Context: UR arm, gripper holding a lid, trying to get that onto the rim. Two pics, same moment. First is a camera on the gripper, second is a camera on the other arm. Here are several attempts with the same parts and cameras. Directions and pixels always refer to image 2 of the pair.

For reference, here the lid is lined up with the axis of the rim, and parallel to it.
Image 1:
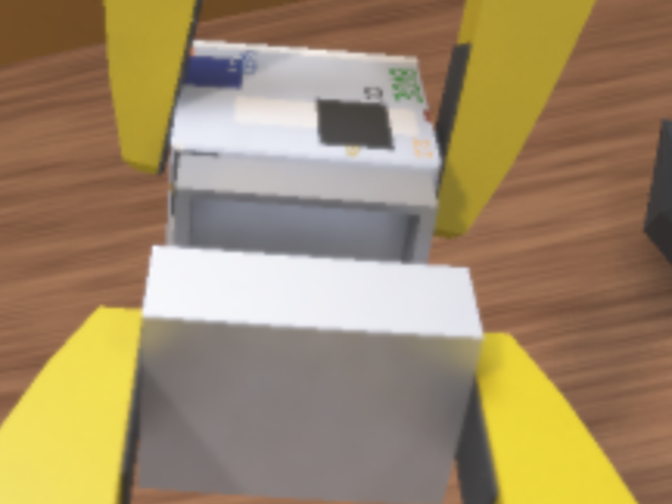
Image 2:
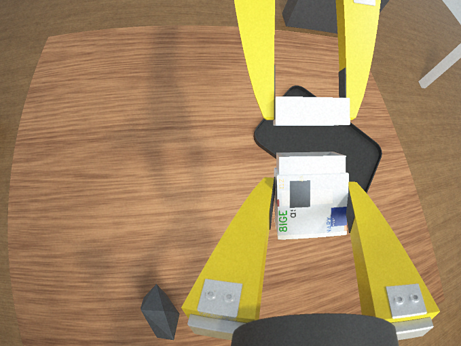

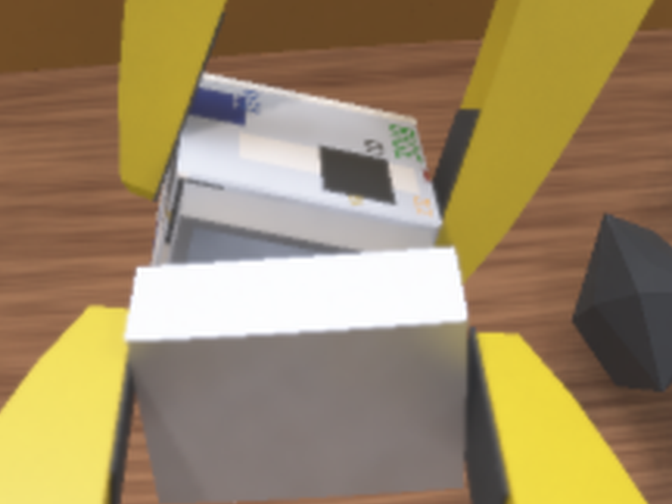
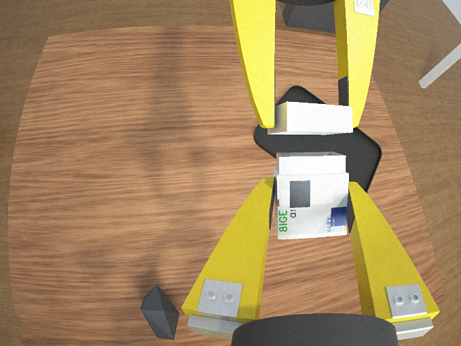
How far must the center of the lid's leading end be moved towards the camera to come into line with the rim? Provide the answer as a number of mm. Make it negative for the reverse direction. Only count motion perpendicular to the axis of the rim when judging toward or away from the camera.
-4.5
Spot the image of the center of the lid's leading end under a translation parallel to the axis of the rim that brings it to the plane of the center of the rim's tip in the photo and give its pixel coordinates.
(309, 154)

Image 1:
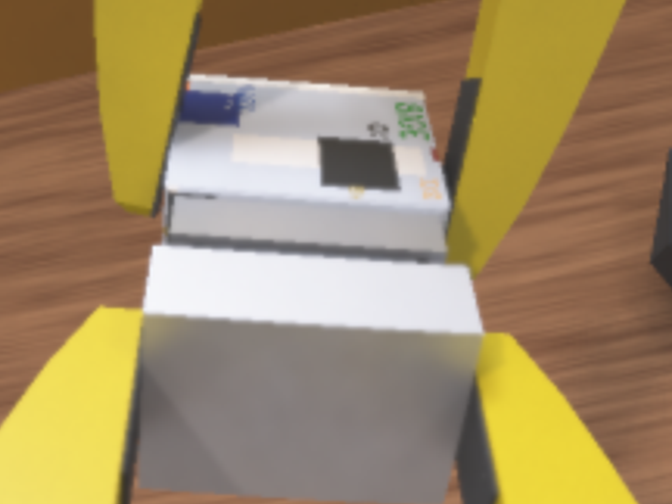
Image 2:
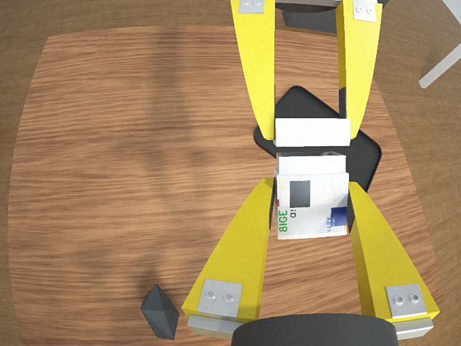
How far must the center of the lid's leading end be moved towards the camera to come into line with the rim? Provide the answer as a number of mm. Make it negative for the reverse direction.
0.0
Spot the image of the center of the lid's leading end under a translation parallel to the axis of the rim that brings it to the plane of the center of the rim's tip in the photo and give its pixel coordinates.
(309, 154)

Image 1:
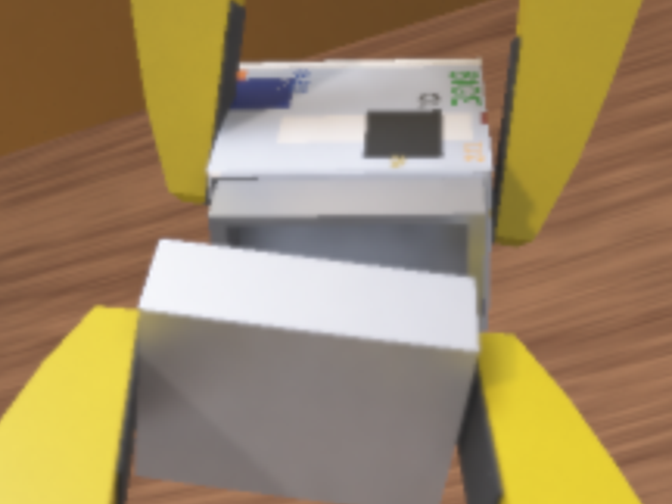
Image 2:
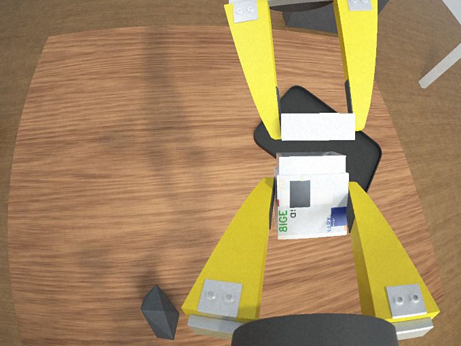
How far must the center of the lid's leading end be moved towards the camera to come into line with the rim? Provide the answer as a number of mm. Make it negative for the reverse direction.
4.2
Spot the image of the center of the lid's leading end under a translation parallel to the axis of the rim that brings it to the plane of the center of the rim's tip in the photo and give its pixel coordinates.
(316, 153)

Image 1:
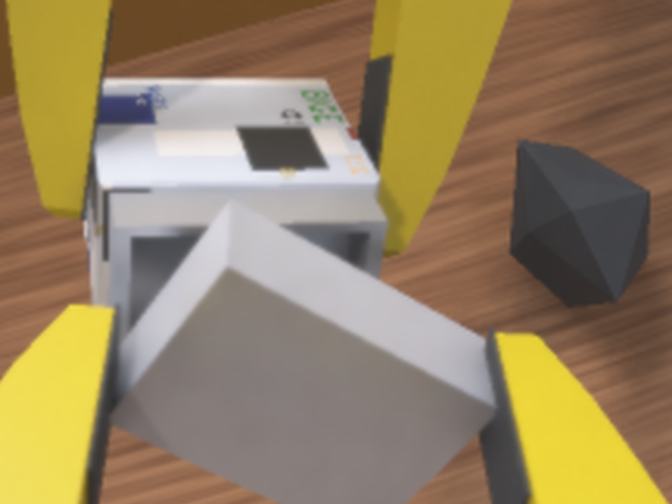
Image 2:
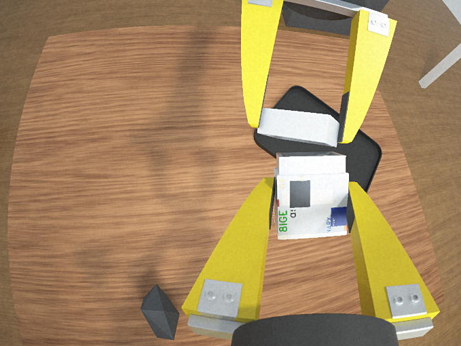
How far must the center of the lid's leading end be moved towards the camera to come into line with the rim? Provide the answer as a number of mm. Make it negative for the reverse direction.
0.5
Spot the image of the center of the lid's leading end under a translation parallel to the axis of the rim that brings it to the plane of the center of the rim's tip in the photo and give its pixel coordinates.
(298, 154)
